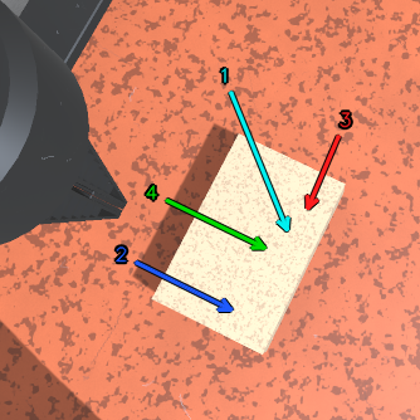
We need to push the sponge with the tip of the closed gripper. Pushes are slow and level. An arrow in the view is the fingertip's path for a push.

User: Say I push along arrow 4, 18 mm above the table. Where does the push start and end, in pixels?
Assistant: From (167, 200) to (263, 247)

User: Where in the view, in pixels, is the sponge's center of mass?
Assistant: (253, 243)

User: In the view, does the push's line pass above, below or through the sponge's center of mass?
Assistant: Through it

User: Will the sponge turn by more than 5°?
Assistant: No
